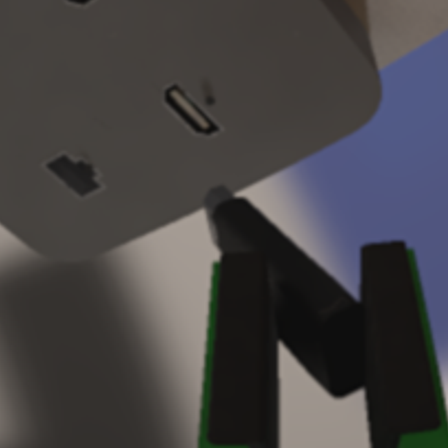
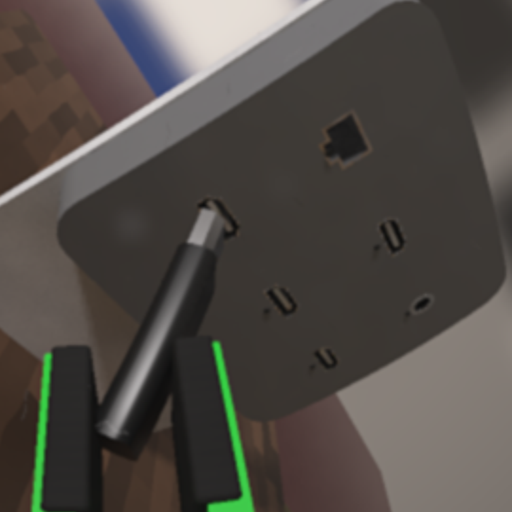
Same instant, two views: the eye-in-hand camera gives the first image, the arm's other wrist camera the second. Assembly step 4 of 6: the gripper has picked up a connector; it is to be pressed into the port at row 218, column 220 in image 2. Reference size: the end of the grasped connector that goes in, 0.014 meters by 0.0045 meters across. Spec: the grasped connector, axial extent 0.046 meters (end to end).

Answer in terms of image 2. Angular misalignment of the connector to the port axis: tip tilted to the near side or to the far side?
Near side

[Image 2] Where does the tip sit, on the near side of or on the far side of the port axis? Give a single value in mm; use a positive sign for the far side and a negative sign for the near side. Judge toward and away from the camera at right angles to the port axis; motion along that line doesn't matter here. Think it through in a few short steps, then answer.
Image 2: tip at (213, 231), port at (220, 218)
Image 1: tip at (218, 218), port at (189, 112)
Let g be the gap along the axis, d the offset away from image 2's camera, and s the offset to the right in image 2
s ≈ -2.2 mm
In image 2 it looks 2.0 mm out along the axis: 0.64 g + 0.76 d + 0.01 s = 2.0
In image 1 it looks 19.6 mm out along the axis: 0.63 g - 0.66 d + 0.4 s = 19.6
Solving: g = 18.8 mm, d = -13.1 mm
So: -13.1

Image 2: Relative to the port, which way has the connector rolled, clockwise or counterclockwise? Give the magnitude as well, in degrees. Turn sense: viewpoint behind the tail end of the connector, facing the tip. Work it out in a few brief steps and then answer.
Across its tip, its midline runs from (202, 228) to (224, 234)
Matched to the port, that would run from (204, 232) to (223, 230)
So it's rolled about 31° clockwise
So: Clockwise, 31°
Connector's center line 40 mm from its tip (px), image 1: (326, 332)
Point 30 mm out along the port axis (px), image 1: (171, 221)
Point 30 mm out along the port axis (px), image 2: (248, 310)
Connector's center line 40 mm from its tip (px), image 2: (129, 416)
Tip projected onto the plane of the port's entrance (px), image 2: (198, 178)
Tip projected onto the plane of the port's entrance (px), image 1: (223, 154)

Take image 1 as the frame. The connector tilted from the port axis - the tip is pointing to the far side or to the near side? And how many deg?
Far side, 24°
